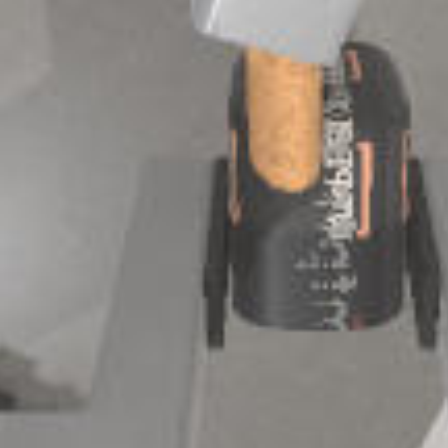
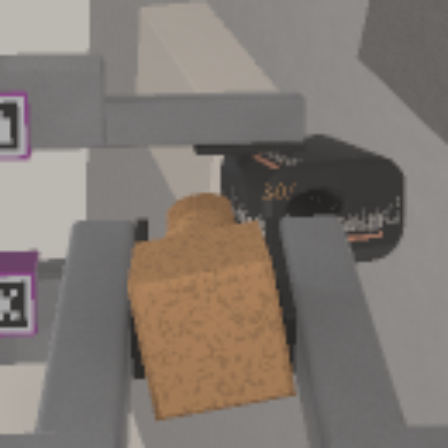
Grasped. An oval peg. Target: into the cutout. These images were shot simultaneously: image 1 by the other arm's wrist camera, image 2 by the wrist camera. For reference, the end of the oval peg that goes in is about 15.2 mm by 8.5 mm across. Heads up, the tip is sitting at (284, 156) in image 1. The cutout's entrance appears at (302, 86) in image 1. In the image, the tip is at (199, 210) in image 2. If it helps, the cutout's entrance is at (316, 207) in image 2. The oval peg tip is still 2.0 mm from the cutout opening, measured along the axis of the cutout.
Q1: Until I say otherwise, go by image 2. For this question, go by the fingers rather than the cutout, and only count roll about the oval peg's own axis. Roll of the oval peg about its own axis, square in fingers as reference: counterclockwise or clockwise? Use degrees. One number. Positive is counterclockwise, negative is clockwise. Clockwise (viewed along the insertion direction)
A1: 10

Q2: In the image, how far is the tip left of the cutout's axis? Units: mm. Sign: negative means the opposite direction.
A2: 31

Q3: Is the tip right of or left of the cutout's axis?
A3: left

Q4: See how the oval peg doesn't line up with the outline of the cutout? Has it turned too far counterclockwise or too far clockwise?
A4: counterclockwise

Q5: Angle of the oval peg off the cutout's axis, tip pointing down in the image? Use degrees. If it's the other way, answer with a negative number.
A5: 0

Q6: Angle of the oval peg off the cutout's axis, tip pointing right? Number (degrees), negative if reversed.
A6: 17

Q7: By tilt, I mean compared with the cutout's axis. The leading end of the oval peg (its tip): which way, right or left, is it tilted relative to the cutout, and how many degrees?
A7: Right, 17°
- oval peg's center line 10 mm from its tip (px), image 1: (283, 89)
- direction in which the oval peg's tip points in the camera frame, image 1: [0.01, 0.84, 0.54]
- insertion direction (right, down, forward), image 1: [0.00, 0.96, 0.28]
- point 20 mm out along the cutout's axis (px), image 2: (356, 230)
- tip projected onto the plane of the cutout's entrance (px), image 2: (196, 208)
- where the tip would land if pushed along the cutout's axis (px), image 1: (284, 171)
